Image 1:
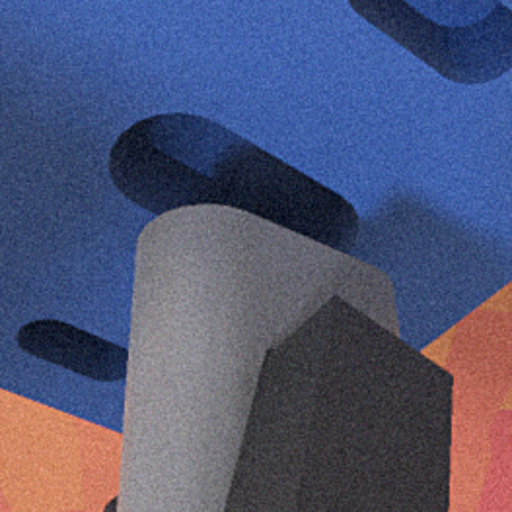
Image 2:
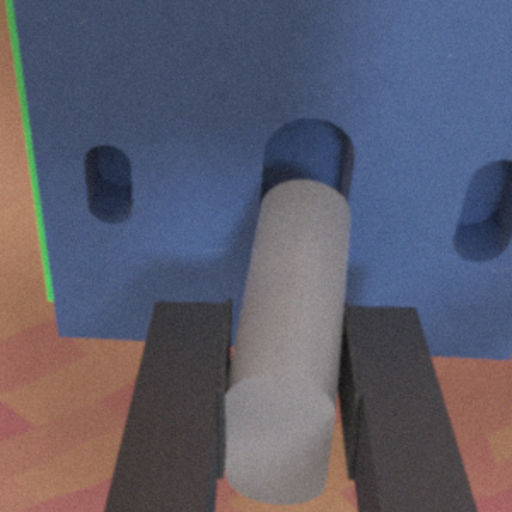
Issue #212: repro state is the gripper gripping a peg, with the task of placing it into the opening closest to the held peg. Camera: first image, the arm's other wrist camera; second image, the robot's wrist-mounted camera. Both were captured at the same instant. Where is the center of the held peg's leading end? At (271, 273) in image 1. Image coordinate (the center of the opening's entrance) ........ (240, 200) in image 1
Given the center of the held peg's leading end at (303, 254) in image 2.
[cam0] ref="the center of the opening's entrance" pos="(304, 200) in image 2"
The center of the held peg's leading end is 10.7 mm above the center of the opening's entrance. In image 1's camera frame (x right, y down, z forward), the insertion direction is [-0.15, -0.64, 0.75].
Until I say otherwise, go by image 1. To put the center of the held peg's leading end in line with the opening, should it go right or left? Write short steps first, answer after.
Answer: Leading end at (271, 273), opening at (240, 200)
Gap along the axis ≈ 10.7 mm
Pushed straight in, it lands at (269, 216)
Its miss has a component of 28.6 px right
Scale that way ≈ 7.55 px/mm
Offset = 28.6 / 7.55 = 3.8 mm
=> Left

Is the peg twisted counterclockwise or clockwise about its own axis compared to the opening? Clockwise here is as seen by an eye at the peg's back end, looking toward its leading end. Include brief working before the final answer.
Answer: Across its leading end, its midline runs from (149, 225) to (377, 314)
Matched to the opening, that would run from (153, 221) to (373, 317)
So it's rolled about 3° counterclockwise
=> Counterclockwise

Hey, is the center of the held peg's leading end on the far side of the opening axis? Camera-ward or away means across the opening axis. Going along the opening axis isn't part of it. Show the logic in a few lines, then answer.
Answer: Image 1: leading end at (271, 273), opening at (240, 200)
Image 2: leading end at (303, 254), opening at (304, 200)
Let g be the gap along the axis, d the offset away from image 1's camera, and s the offset to the right in image 1
s ≈ 3.8 mm
In image 1 it looks 9.5 mm out along the axis: 0.68 g + 0.74 d - 0.01 s = 9.5
In image 2 it looks -0.7 mm across the axis (right is positive): -0.85 d + 0.53 s = -0.7
Solving: g = 10.6 mm, d = 3.2 mm
=> Yes

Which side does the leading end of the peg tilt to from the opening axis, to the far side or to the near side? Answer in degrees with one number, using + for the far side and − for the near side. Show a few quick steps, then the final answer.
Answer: Leading end at (271, 273)
10 mm back along its center line: (274, 339)
If it were straight, that would be at (274, 333)
The difference has a component of 7.0 px to the far side
At about 5.37 px/mm, that's 7.0 / 5.37 = 1.3 mm
Its back end leans asin(1.3 / 10) = 7° that way, so its leading end points to the near side
=> -7

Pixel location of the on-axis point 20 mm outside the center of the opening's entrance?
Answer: (241, 313)

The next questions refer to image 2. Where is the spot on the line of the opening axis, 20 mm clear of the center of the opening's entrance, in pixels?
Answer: (306, 266)

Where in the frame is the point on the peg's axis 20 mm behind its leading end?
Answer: (292, 332)

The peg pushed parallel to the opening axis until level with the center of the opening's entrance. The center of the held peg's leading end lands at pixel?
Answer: (301, 220)

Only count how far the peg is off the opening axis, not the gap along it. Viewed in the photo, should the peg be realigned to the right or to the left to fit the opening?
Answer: Right

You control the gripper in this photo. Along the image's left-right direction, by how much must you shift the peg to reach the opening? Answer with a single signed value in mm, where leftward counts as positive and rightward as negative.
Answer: -0.7 mm

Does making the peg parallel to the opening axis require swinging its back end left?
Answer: No
